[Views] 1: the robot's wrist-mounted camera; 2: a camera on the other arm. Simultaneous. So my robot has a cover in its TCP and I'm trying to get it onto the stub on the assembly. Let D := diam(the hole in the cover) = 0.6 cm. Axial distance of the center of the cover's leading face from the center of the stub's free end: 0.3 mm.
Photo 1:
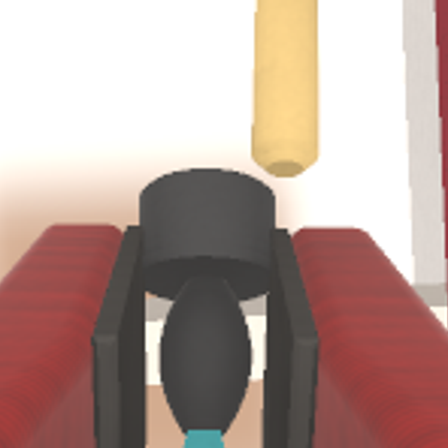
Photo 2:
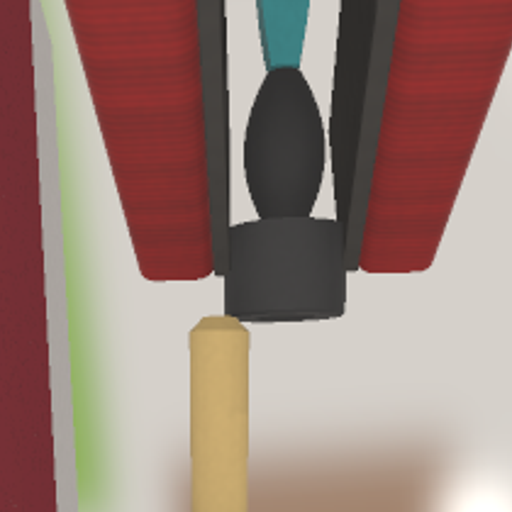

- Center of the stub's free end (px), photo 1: (285, 169)
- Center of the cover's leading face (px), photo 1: (207, 197)
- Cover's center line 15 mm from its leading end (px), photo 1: (205, 360)
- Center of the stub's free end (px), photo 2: (219, 317)
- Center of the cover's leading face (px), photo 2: (284, 317)
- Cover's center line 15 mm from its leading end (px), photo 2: (284, 150)
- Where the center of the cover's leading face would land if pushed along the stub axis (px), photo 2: (284, 320)
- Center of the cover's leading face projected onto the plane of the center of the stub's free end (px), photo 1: (207, 195)
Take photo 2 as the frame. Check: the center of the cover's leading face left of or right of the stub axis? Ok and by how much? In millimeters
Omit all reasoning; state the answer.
6.4 mm right
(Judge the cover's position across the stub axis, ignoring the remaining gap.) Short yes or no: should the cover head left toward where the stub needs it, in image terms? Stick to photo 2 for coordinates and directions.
Yes
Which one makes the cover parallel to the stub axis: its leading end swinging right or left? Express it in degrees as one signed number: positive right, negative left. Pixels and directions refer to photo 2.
-2
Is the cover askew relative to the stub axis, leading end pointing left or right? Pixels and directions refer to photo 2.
Right
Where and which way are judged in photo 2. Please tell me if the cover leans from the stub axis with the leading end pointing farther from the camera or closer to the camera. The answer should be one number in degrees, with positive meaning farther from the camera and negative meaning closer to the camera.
-1
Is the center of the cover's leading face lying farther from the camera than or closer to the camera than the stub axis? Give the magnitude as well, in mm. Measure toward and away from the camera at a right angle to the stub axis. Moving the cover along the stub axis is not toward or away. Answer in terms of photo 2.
5.4 mm farther
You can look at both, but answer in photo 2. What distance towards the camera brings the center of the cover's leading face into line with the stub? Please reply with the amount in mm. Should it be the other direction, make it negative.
+5.4
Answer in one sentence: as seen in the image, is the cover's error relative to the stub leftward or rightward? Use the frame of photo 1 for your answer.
Its error is leftward.
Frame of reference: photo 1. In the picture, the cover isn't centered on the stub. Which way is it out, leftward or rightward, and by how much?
Leftward, 6.6 mm
